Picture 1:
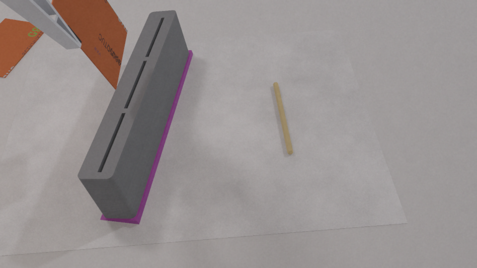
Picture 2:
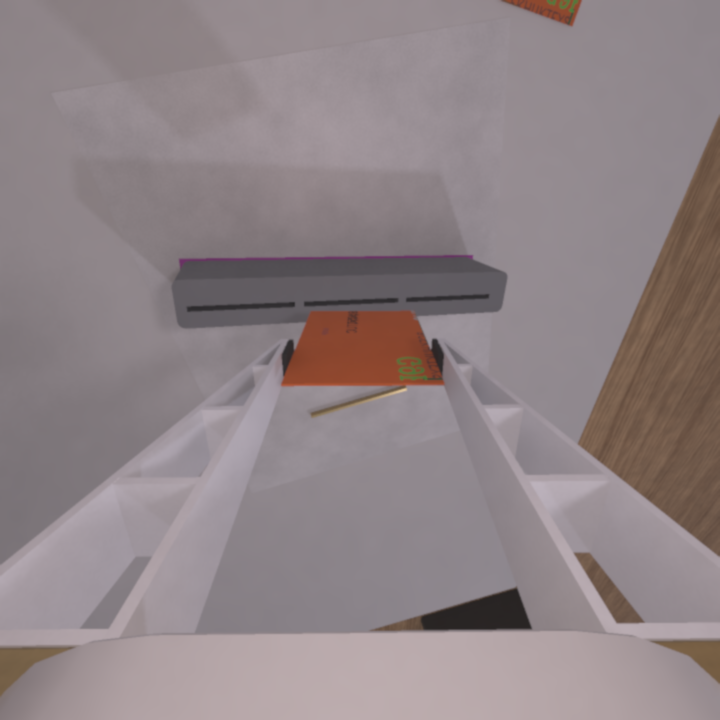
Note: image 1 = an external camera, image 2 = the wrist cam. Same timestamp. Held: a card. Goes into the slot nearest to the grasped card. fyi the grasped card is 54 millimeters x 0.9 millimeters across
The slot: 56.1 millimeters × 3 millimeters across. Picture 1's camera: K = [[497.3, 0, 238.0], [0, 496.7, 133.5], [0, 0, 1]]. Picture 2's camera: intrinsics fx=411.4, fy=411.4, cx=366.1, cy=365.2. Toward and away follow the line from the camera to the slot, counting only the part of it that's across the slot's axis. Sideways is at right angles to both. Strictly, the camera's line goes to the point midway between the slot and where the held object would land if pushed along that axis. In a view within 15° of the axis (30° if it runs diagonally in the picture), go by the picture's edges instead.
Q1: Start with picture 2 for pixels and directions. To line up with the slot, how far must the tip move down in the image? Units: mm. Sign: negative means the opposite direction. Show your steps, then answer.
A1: Tip at [362, 311], slot at [352, 302]
Gap along the axis ≈ 25.2 mm
Pushed straight in, it lands at [351, 298]
Its miss has a component of 4.1 px up in the image
Scale that way ≈ 1.68 px/mm
Offset = 4.1 / 1.68 = 2.4 mm
Answer: 2.4
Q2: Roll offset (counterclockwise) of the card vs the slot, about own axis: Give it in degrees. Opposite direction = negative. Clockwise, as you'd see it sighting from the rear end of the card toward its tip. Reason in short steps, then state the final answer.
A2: Across its tip, its midline runs from [313, 311] to [411, 311]
Matched to the slot, that would run from [313, 310] to [411, 313]
So it's rolled about 2° counterclockwise
Answer: 2
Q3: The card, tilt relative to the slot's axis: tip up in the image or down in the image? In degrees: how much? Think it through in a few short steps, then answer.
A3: Tip at [362, 311]
50 mm back along its center line: [362, 345]
If it were straight, that would be at [394, 348]
The difference has a component of 4.2 px up in the image
At about 2.23 px/mm, that's 4.2 / 2.23 = 1.9 mm
Its rear end leans asin(1.9 / 50) = 2° that way, so its tip points down in the image
Answer: 2° down
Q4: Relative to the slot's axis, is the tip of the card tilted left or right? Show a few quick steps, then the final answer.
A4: Tip at [362, 311]
50 mm back along its center line: [362, 345]
If it were straight, that would be at [394, 348]
The difference has a component of 30.2 px left
At about 2.33 px/mm, that's 30.2 / 2.33 = 13.0 mm
Its rear end leans asin(13.0 / 50) = 15° that way, so its tip points right
Answer: Right
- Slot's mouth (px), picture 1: [135, 83]
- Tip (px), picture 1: [121, 59]
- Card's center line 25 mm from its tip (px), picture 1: [106, 38]
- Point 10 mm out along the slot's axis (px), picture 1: [131, 73]
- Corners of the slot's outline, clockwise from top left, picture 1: [143, 60], [146, 60], [127, 108], [123, 108]
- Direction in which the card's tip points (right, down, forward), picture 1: [0.24, 0.46, 0.86]
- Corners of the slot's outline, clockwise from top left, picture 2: [303, 301], [398, 297], [398, 302], [304, 306]
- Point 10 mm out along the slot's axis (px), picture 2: [356, 307]
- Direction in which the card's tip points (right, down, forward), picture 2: [-0.01, -0.40, 0.92]
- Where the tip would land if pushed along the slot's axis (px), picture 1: [132, 84]
